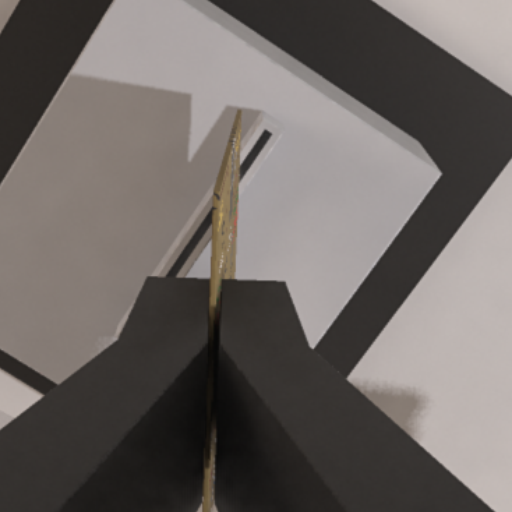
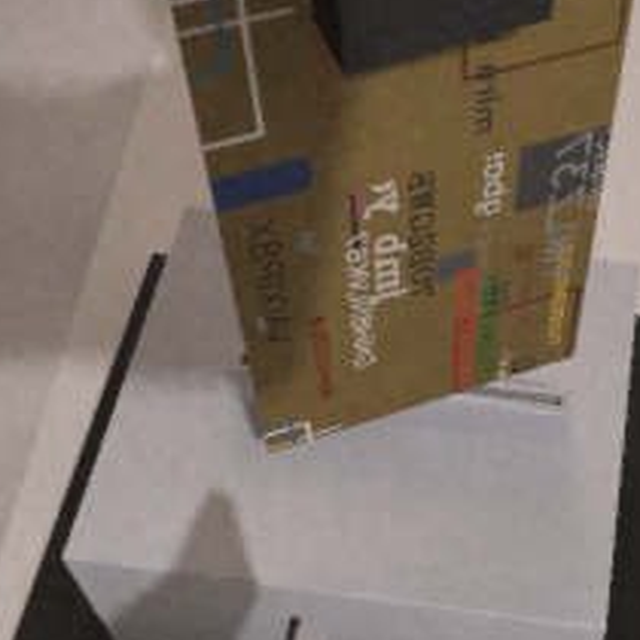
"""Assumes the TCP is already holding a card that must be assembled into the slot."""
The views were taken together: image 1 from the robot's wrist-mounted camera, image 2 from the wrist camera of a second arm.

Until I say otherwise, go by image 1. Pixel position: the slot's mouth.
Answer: (196, 237)

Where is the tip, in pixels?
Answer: (234, 237)

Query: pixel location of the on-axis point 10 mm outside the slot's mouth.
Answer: (194, 250)

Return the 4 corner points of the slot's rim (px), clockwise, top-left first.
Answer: (263, 130), (271, 135), (133, 338), (126, 333)

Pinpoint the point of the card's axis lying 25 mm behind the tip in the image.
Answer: (229, 268)

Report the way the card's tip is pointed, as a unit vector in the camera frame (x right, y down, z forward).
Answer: [0.07, -0.26, 0.96]

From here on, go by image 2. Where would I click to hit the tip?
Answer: (425, 401)

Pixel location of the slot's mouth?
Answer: (401, 380)

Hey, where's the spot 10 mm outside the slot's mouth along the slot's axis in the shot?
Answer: (398, 341)

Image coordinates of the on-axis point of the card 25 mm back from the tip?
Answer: (424, 291)

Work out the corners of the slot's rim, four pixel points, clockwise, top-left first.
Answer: (245, 355), (559, 396), (558, 405), (242, 364)

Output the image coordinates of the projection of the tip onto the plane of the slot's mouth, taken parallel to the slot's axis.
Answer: (426, 414)

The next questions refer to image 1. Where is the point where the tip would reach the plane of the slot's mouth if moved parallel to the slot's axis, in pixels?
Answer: (234, 233)

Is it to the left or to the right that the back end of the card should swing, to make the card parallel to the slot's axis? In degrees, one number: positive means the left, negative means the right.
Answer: -1.6

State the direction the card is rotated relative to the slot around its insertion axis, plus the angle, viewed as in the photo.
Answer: counterclockwise, 31.4°

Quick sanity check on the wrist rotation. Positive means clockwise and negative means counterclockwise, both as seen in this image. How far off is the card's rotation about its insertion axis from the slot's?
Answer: -31.4°

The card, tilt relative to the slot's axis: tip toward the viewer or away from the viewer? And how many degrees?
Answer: Away, 1.4°

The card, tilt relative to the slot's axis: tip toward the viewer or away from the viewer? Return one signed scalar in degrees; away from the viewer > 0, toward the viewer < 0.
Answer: 1.4

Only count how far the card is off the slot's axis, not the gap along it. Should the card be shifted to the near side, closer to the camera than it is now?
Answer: No

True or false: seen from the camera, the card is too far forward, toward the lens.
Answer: True

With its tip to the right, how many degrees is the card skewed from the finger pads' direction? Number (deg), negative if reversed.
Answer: 2.6

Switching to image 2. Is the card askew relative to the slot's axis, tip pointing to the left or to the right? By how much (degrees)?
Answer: Left, 0.9°

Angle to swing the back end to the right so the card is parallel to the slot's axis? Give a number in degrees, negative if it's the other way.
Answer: -0.9
